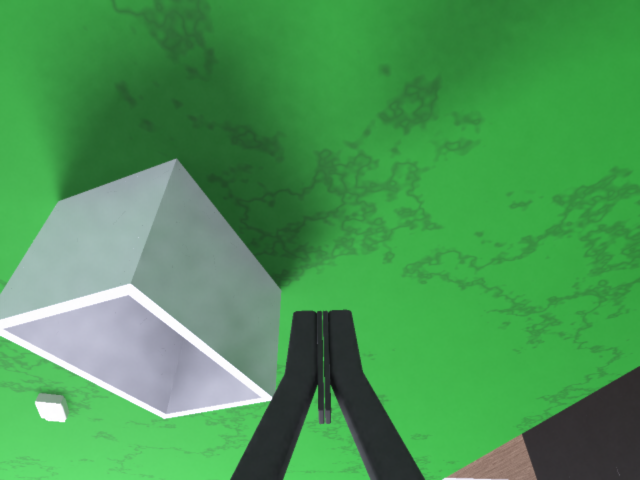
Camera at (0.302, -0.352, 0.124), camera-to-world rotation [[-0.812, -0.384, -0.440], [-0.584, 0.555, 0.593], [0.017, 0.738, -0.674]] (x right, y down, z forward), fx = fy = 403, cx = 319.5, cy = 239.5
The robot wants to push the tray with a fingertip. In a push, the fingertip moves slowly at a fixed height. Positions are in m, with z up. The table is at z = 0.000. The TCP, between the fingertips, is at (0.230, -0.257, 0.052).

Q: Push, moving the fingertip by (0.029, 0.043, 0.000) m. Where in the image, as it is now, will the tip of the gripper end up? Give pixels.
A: (190, 347)

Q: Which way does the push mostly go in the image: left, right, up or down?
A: left

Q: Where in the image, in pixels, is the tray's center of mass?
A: (172, 294)

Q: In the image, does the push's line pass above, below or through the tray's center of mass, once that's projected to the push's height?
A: Through it

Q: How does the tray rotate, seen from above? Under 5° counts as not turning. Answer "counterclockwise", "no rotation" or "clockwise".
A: no rotation
